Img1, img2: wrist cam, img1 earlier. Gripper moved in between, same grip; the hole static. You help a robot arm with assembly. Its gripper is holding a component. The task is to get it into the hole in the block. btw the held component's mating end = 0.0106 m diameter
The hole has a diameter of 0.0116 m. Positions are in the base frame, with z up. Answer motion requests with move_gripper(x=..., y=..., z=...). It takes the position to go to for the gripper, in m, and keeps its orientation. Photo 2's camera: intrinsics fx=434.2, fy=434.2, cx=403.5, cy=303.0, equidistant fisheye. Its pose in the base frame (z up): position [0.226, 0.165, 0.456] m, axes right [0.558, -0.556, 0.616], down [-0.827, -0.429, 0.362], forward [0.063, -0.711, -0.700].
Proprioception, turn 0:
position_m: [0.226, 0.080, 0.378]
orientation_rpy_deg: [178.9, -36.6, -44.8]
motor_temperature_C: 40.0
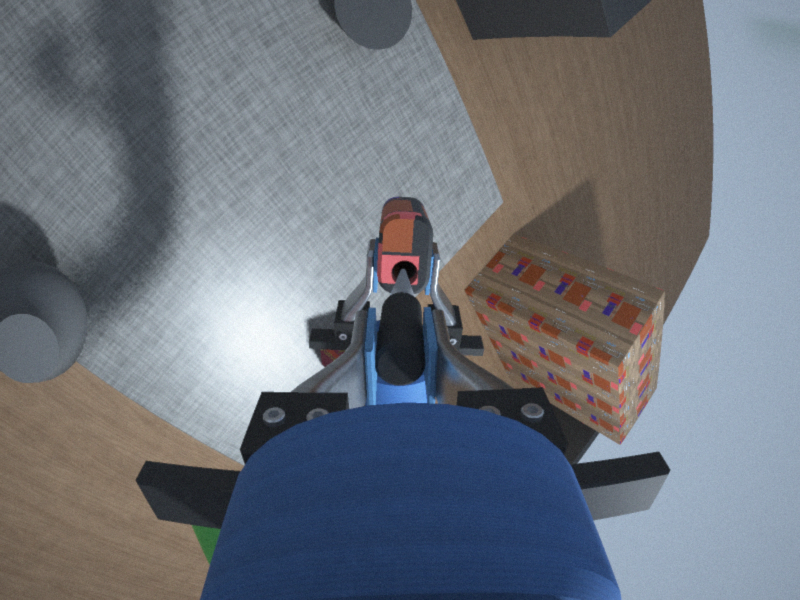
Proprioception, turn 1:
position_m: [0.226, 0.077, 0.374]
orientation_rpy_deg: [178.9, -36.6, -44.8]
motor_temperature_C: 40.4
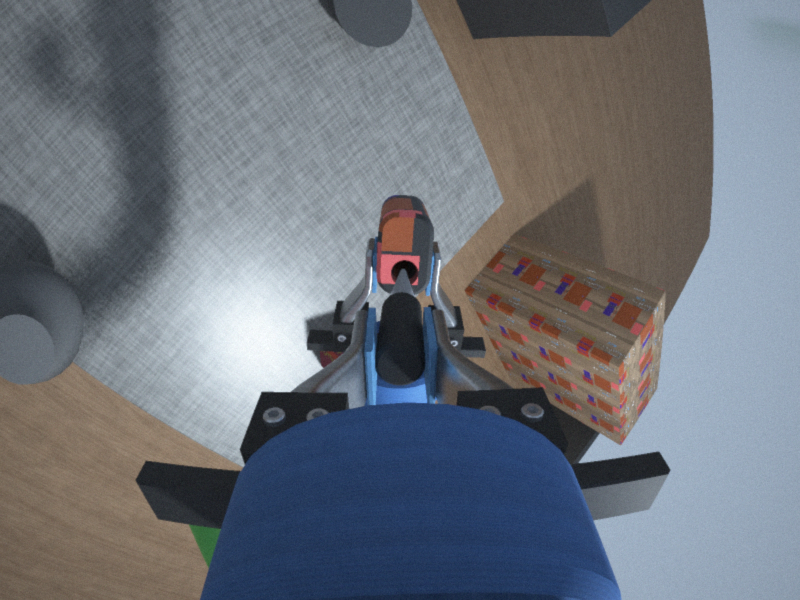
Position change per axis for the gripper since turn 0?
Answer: [0.000, -0.003, -0.004]
